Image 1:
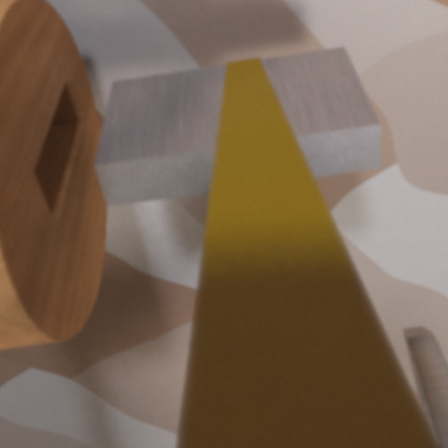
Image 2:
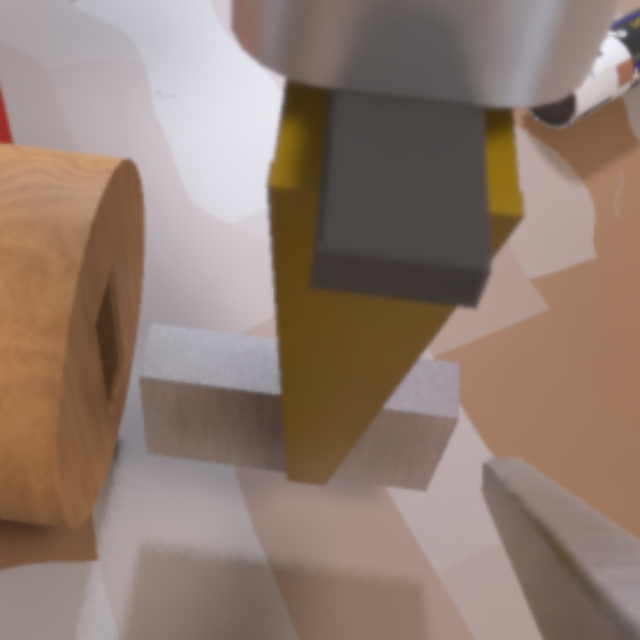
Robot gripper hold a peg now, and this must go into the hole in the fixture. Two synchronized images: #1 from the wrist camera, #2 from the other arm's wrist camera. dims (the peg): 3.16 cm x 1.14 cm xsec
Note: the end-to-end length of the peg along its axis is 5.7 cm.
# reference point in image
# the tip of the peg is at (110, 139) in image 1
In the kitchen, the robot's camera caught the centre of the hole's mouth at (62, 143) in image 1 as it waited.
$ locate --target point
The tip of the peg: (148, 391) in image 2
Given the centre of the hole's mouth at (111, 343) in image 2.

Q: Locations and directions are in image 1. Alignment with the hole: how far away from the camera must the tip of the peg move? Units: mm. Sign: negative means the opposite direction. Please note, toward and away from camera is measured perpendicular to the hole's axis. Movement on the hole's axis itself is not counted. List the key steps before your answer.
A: Image 1: tip at (110, 139), hole at (62, 143)
Image 2: tip at (148, 391), hole at (111, 343)
Let g be the gap along the axis, d the offset away from image 1's camera, and s the offset downward in image 1
s ≈ 0.6 mm
In image 1 it looks 10.5 mm out along the axis: 0.95 g + 0.31 d = 10.5
In image 2 it looks 8.3 mm across the axis (down is positive): 0.92 d + 0.39 s = 8.3
Solving: g = 8.2 mm, d = 8.8 mm
Answer: -8.8
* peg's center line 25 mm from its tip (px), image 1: (218, 123)
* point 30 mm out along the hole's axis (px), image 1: (201, 122)
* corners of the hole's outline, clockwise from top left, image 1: (68, 79), (82, 121), (55, 219), (36, 172)
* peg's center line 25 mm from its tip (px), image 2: (275, 408)
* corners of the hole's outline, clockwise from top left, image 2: (112, 269), (123, 360), (110, 411), (96, 324)
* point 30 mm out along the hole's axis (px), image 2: (264, 363)
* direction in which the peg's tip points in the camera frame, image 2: [-0.99, -0.12, 0.05]
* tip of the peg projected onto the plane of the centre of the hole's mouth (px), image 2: (107, 386)
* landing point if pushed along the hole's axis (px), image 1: (75, 144)
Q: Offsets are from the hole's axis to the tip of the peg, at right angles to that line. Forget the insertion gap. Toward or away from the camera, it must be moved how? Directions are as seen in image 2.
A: Toward the camera
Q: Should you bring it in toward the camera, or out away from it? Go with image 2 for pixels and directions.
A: In toward the camera
